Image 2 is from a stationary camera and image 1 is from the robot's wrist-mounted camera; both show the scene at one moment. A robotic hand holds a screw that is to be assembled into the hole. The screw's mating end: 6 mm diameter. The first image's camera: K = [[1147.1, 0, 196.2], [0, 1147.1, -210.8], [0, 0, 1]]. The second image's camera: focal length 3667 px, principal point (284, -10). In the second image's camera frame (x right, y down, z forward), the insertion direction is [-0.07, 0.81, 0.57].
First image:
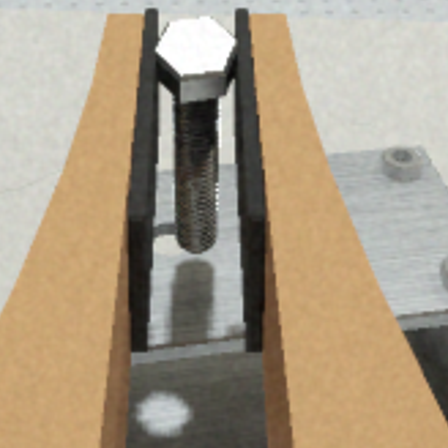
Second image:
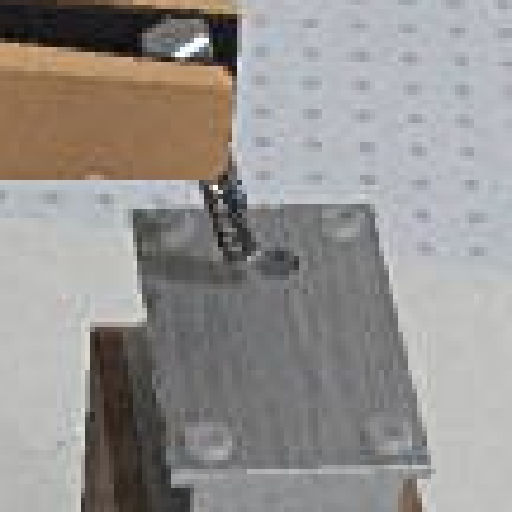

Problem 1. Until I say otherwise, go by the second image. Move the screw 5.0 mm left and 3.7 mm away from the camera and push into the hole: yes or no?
No. That move goes the wrong way. Swing the screw's rear end 18° right, pivoting on its tip. Shift the screw 5.0 mm right and 3.7 mm away from the camera. Then guide it straight in.
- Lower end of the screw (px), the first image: (196, 235)
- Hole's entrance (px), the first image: (170, 238)
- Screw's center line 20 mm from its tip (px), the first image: (196, 144)
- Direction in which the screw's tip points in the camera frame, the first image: [0.00, 0.81, 0.59]
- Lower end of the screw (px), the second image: (241, 251)
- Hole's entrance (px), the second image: (275, 262)
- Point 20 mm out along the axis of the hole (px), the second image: (285, 154)
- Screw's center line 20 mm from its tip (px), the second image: (206, 142)
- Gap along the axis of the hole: 4.5 mm
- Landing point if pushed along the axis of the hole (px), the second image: (239, 275)
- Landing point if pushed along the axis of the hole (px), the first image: (195, 263)
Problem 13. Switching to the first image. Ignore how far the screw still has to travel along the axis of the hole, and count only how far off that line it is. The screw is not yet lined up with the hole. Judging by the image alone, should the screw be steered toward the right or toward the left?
Toward the left
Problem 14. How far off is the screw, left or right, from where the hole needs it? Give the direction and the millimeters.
3.6 mm right
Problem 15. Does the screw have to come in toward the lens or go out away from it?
out
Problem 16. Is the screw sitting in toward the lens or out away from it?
in
